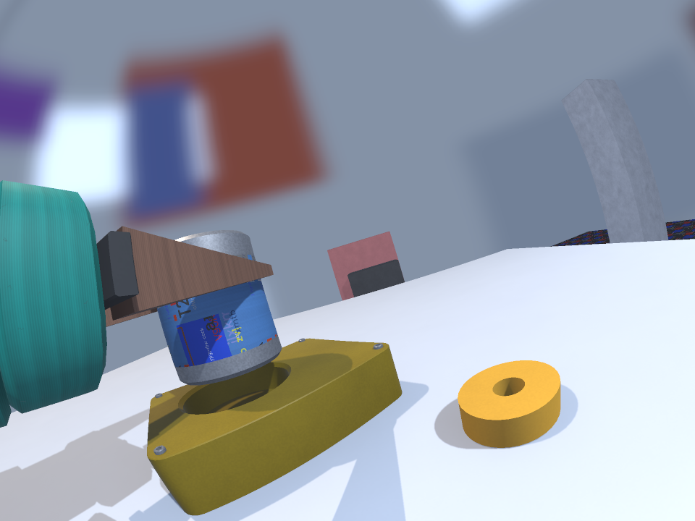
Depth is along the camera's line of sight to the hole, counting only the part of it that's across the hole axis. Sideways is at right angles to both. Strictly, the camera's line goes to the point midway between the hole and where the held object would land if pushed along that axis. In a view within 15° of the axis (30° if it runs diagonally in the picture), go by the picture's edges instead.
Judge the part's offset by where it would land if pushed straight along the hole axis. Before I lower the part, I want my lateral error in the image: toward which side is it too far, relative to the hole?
The right.

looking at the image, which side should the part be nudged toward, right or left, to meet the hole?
left

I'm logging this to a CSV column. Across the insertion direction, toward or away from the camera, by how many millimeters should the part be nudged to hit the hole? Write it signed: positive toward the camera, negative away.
2.6

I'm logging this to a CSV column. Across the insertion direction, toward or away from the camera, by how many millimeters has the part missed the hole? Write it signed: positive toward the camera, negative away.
-2.6

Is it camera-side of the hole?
No.

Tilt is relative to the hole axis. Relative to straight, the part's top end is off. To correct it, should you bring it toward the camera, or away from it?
toward
